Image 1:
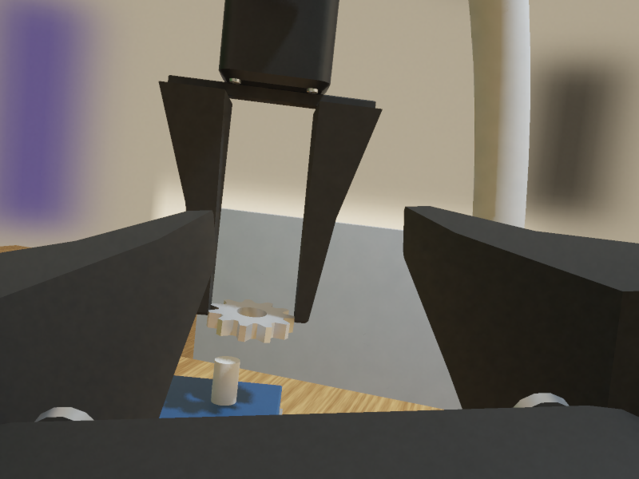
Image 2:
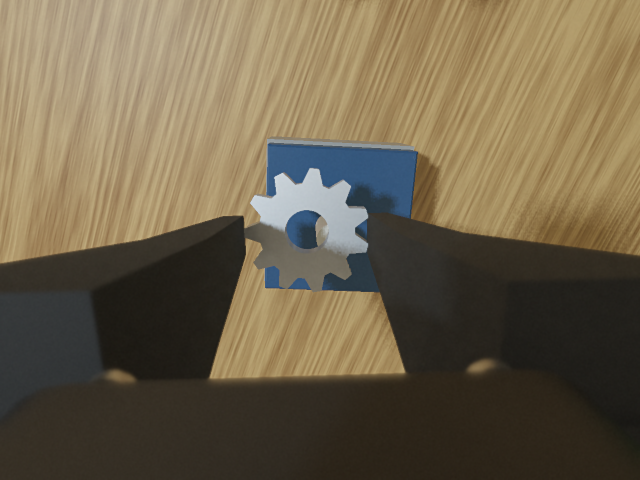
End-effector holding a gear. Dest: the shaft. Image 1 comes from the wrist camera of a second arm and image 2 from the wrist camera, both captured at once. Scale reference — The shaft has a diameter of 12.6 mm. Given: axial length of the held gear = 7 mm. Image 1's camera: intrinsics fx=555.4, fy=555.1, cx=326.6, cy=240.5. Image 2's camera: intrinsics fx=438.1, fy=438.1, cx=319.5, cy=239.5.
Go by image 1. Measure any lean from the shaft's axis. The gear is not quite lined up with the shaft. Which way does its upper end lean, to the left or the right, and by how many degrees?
To the right, 2°
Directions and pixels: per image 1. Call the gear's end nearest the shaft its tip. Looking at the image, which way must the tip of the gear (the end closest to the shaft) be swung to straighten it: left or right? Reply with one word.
right
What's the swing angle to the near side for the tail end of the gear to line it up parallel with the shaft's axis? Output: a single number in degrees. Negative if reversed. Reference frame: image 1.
-5
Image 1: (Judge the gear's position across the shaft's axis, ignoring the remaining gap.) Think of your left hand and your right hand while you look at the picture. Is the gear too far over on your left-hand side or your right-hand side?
It's too far over on the right-hand side.
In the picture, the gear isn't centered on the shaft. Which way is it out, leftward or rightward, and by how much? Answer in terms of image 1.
Rightward, 9.3 mm
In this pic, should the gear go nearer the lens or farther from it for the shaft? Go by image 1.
Farther
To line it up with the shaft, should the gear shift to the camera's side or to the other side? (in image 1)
the other side
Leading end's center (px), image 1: [250, 326]
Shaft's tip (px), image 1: [227, 360]
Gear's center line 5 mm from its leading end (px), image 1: [251, 316]
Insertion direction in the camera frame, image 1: [-0.11, 0.99, 0.08]
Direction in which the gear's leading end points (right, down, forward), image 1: [-0.15, 0.97, 0.17]
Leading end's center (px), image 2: [307, 228]
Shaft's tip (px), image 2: [332, 239]
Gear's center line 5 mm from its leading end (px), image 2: [307, 230]
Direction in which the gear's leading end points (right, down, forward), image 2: [0.00, -0.18, 0.98]
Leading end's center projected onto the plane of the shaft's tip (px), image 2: [307, 216]
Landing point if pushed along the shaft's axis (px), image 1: [245, 367]
